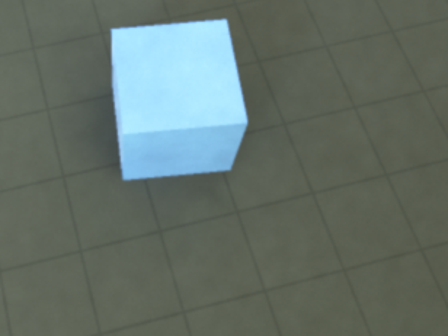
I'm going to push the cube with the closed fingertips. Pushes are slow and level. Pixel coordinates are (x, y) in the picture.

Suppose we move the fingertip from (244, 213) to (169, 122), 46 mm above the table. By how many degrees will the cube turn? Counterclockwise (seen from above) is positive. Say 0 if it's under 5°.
-14
